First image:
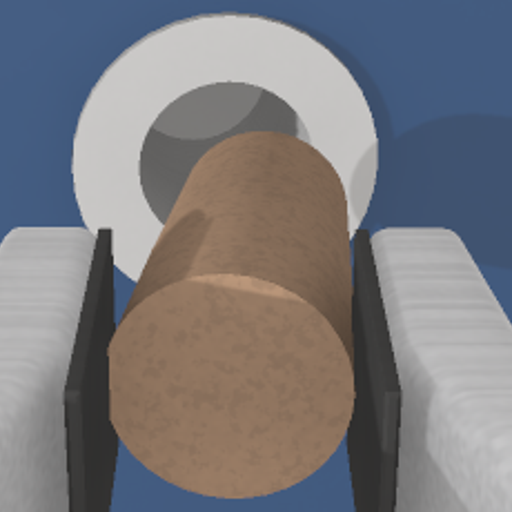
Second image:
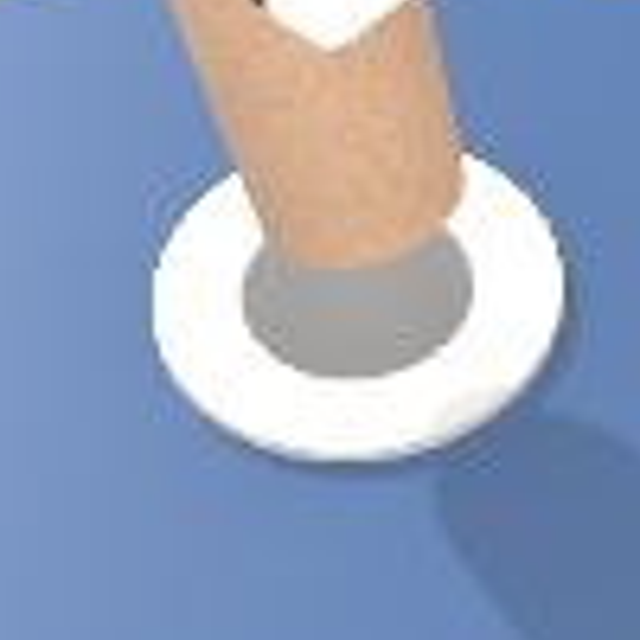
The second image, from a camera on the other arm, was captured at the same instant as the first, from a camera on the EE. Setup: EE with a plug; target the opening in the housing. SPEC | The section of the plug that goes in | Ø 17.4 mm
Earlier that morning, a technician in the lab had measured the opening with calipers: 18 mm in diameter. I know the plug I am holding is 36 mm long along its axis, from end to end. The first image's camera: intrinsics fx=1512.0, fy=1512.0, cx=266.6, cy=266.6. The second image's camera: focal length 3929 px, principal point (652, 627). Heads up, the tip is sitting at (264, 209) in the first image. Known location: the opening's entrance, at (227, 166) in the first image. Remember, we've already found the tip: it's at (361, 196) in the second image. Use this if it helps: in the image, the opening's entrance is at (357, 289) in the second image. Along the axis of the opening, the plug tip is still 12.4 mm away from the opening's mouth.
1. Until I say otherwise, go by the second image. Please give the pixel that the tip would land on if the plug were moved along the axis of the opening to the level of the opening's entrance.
(376, 304)

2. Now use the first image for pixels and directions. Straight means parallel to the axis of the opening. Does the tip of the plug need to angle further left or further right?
Further left

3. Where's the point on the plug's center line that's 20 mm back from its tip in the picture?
(246, 297)

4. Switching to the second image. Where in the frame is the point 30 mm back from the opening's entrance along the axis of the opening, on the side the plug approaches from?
(319, 13)

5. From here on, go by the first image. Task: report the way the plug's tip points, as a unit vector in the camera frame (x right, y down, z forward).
[0.07, -0.40, 0.92]

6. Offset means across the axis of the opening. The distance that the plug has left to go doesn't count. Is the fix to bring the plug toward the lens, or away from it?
Toward the lens, 0.8 mm.

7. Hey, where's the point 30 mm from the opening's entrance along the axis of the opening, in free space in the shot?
(267, 284)

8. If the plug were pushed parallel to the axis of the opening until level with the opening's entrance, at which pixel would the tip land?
(248, 166)
